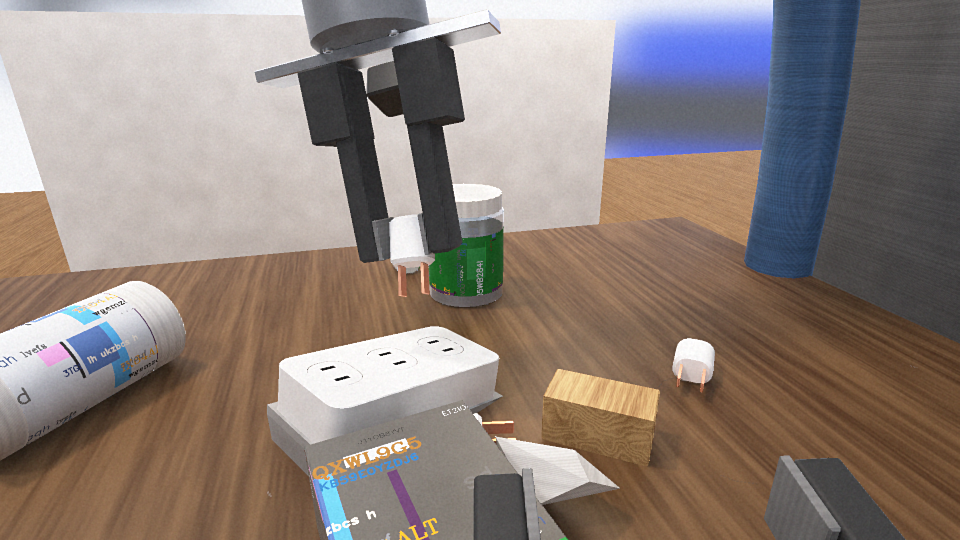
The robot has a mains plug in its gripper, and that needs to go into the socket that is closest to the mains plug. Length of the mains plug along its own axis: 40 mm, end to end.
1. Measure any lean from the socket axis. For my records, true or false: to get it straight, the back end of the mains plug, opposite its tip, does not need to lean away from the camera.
True
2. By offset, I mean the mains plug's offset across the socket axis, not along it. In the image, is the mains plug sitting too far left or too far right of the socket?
Right
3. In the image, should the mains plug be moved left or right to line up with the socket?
Left
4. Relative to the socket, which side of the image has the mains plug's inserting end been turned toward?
Right
